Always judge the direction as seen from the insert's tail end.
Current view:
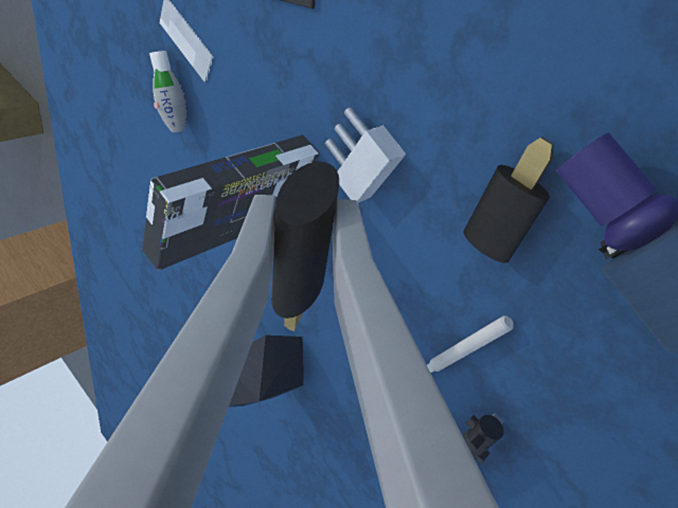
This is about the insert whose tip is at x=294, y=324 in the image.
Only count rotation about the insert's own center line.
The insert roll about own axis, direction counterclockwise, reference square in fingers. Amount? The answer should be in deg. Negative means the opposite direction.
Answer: -20
